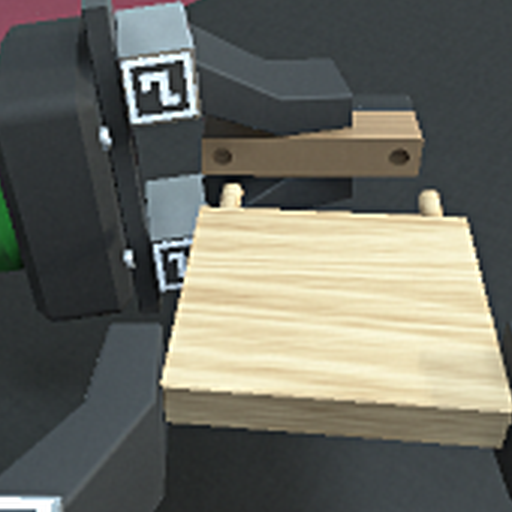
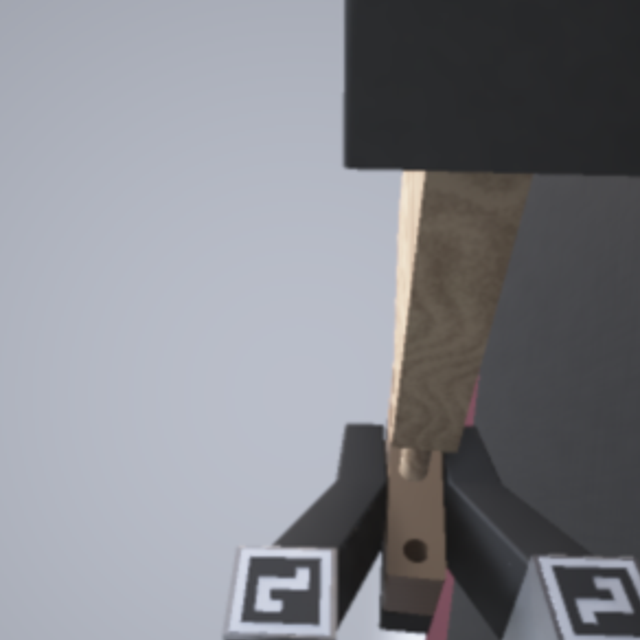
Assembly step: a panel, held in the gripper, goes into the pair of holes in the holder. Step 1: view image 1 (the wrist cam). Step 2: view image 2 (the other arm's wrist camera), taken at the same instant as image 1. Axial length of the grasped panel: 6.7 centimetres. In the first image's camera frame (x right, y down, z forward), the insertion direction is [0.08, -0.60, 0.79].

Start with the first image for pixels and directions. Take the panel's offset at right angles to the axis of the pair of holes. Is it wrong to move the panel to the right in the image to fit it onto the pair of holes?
Yes

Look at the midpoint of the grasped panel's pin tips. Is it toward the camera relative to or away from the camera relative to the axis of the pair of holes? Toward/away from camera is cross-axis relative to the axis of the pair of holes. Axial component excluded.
Toward

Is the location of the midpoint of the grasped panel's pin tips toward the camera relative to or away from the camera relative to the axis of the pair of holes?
Toward

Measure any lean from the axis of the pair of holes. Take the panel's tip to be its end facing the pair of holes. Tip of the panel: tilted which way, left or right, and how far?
3° to the right

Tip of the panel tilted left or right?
Right

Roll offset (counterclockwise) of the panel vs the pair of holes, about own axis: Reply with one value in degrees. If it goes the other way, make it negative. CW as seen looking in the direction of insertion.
0
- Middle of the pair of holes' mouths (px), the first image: [309, 157]
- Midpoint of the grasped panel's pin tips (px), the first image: [328, 193]
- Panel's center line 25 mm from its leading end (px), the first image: [329, 260]
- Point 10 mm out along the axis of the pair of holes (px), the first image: [311, 178]
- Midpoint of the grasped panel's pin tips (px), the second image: [414, 372]
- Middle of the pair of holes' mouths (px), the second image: [415, 455]
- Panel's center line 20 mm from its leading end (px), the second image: [426, 286]
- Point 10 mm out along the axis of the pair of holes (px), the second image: [421, 423]
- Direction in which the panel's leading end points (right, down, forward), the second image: [0.05, 0.64, 0.77]
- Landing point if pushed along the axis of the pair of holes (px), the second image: [404, 442]
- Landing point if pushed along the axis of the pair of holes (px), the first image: [323, 148]

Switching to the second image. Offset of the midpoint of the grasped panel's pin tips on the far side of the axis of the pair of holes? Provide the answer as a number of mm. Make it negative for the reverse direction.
2.8
